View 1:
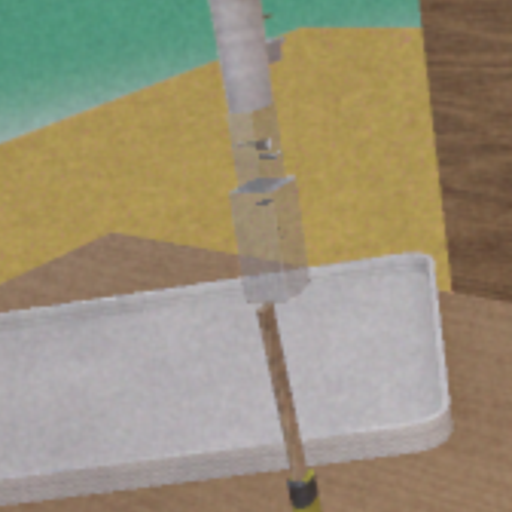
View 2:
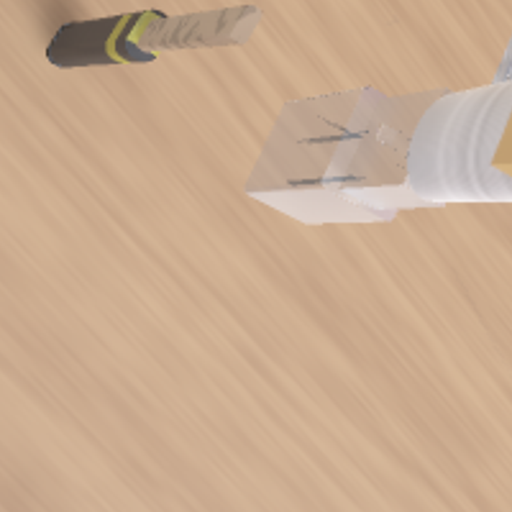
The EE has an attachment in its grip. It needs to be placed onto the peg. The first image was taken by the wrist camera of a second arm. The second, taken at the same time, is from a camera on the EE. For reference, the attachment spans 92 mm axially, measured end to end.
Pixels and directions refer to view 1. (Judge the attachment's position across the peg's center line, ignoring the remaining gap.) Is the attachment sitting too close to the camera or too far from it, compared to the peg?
Too close
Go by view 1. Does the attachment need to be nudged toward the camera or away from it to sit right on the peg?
Away from it
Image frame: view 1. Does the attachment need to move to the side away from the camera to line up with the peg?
Yes
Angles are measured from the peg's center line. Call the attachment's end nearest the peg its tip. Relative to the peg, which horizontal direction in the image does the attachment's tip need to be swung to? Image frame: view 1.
Right
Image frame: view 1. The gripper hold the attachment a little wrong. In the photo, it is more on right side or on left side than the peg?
Right side
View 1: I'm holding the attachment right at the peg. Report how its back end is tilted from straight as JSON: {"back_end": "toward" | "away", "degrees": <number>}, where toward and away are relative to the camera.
{"back_end": "away", "degrees": 5}
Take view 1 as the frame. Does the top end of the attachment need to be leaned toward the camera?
Yes
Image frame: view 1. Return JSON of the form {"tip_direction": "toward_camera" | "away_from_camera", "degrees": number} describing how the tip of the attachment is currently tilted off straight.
{"tip_direction": "toward_camera", "degrees": 5}
